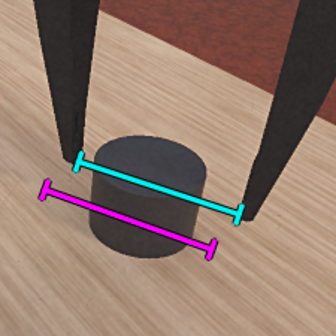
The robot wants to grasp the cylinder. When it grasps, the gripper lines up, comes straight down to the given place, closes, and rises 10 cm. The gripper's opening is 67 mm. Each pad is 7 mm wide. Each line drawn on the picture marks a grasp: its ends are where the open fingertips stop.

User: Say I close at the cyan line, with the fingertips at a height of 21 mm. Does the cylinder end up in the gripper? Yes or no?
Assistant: Yes
